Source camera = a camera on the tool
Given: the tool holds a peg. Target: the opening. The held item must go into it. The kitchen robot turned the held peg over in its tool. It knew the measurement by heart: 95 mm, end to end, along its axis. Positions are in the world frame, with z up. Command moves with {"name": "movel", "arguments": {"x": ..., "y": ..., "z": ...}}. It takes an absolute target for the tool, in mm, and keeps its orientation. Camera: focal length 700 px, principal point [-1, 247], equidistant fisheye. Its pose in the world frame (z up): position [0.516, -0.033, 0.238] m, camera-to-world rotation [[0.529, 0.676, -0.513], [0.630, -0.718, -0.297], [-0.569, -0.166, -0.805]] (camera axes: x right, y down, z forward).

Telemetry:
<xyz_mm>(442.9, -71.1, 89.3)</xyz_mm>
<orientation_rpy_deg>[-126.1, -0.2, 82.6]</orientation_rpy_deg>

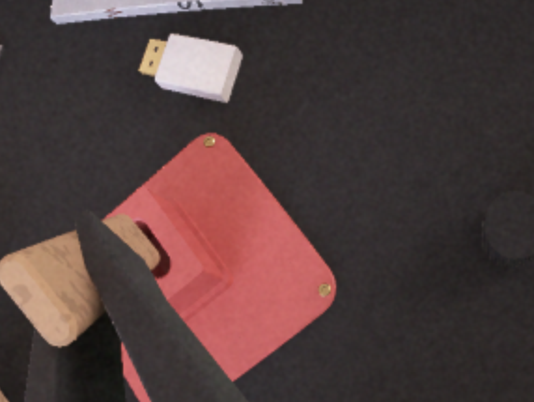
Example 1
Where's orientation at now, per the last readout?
[-126.1, -0.2, 82.6]
